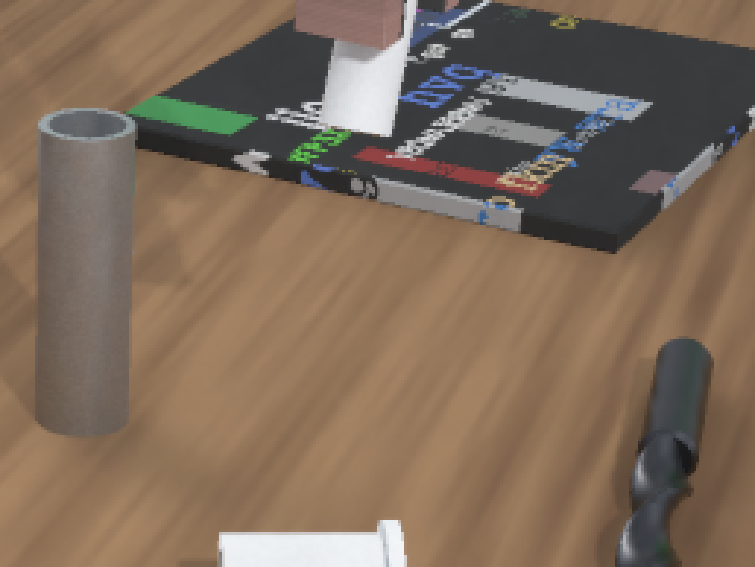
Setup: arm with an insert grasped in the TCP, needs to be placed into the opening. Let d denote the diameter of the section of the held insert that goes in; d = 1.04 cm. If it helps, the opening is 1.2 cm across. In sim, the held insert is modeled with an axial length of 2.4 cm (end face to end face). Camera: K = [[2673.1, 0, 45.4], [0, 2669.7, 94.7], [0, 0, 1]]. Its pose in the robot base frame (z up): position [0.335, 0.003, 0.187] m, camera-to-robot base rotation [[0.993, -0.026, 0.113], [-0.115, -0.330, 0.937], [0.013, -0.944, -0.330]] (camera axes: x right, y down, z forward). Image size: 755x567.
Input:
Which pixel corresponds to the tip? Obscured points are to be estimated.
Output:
(354, 130)
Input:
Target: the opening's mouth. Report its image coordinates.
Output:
(87, 124)
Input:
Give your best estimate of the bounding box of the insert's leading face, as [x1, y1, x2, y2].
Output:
[318, 123, 390, 137]
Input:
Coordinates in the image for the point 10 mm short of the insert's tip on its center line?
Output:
(367, 61)
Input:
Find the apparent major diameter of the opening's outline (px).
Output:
79
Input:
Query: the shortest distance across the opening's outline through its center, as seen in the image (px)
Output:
27
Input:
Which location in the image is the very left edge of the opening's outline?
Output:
(47, 123)
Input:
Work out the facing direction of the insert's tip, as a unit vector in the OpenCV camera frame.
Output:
[-0.19, 0.98, -0.02]
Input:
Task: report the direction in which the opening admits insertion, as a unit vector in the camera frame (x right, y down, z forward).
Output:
[-0.01, 0.94, 0.33]
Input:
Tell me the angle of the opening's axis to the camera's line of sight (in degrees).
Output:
70
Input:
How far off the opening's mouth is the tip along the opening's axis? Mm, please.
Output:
8.4 mm
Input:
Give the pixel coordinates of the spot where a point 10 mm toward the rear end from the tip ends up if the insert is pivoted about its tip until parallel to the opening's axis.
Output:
(358, 64)
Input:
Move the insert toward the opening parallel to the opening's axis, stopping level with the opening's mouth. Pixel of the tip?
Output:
(351, 186)
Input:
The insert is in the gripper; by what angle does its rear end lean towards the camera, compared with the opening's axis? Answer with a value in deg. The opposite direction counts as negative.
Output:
-21
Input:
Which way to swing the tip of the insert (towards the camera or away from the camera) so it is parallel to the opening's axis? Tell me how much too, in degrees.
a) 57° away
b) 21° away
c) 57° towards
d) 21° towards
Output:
b
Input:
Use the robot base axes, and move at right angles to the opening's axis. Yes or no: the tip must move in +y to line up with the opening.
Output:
yes
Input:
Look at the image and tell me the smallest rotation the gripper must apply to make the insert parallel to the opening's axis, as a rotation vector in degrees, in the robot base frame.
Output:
[19, -13, 0]
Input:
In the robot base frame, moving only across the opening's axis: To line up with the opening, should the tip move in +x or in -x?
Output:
-x
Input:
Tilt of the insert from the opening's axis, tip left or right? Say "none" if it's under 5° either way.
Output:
left
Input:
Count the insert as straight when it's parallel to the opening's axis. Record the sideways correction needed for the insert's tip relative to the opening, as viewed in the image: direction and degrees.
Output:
Right, 9°
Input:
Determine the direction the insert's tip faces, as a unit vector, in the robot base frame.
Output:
[-0.22, -0.32, -0.92]
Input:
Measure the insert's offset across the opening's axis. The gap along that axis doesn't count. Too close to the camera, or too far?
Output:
Too close.
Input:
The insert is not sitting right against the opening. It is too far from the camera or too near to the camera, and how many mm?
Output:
Too near to the camera, by 21.8 mm.
